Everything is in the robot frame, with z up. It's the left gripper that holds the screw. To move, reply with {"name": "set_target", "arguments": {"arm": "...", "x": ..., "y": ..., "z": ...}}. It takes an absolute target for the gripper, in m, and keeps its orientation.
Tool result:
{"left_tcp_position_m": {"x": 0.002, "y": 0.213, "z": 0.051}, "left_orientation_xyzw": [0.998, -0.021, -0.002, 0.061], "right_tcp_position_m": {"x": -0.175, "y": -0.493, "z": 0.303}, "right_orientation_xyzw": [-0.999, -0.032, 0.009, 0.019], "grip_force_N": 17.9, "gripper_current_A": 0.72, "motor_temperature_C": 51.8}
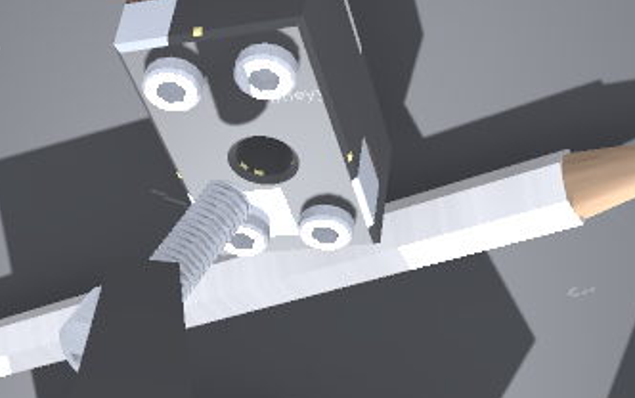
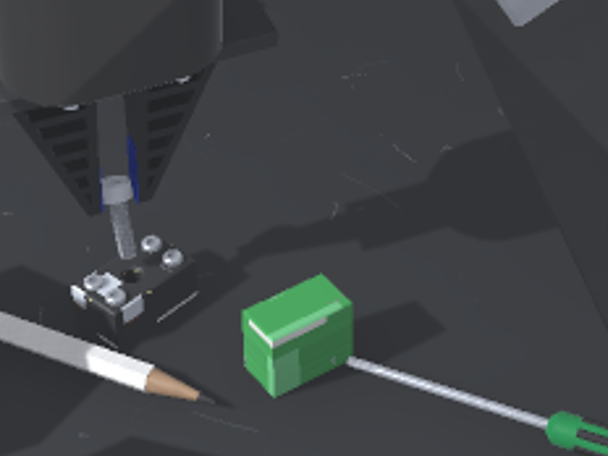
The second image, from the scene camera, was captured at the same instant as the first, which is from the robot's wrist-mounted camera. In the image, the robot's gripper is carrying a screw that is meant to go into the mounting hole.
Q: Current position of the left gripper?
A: {"x": 0.002, "y": 0.213, "z": 0.051}
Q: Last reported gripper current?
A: 0.72 A
